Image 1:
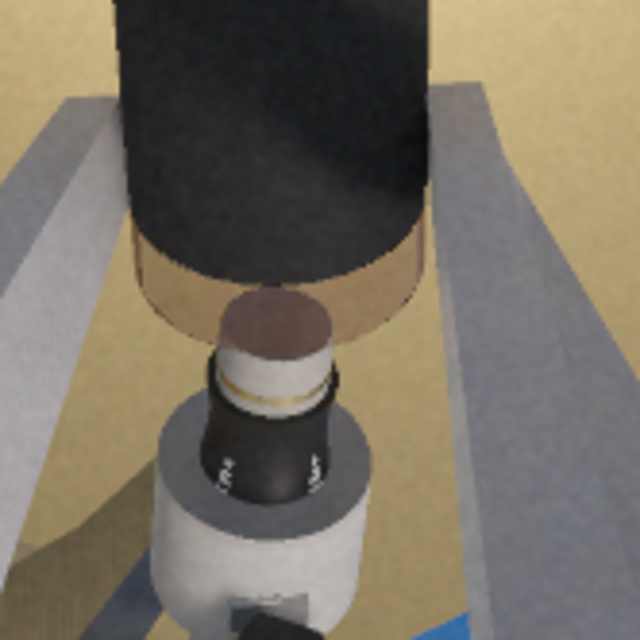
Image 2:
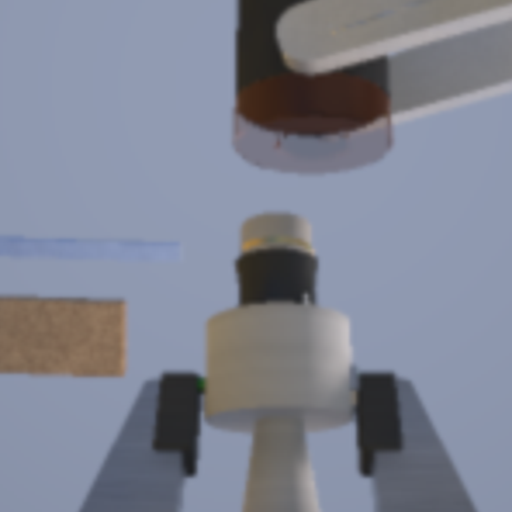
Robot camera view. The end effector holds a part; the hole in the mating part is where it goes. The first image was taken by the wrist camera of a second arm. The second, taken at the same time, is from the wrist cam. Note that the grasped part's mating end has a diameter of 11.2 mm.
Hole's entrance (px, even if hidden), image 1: [279, 253]
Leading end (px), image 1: [277, 323]
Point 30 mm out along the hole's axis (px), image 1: [287, 500]
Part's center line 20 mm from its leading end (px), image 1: [262, 480]
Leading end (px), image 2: [275, 225]
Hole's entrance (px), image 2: [313, 147]
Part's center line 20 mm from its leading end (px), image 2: [277, 347]
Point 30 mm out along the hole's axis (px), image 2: [315, 328]
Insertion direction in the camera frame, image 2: [0.00, -0.90, 0.43]
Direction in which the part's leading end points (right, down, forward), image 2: [-0.02, -0.85, 0.53]
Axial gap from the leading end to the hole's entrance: 0.0133 m
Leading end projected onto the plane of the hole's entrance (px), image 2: [276, 147]
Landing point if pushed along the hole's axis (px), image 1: [273, 210]
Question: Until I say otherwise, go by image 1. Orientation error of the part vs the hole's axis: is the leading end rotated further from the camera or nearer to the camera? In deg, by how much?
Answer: 1.4° further
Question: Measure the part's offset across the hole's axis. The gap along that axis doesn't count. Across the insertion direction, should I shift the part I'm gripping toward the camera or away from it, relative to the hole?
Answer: I should shift it toward the camera.
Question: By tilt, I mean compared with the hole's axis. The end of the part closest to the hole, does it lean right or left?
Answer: It leans right.
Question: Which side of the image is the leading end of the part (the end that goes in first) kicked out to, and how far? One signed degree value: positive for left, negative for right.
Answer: -5.9°
